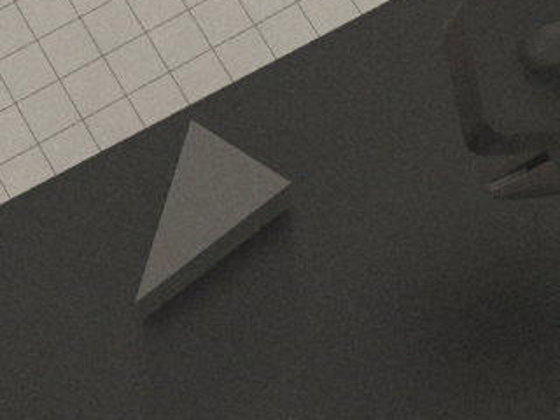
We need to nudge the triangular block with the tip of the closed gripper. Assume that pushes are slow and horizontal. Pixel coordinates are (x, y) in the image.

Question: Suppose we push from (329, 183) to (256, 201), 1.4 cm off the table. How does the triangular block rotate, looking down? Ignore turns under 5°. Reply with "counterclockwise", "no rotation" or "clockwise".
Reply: no rotation
